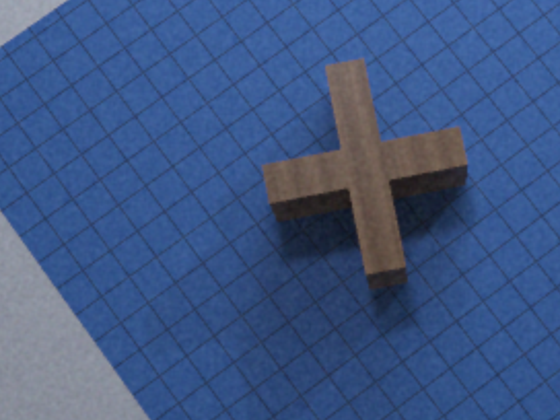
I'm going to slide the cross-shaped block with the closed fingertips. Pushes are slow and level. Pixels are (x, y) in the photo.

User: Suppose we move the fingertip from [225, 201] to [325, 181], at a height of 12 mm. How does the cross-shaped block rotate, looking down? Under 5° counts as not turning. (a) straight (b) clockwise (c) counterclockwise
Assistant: a
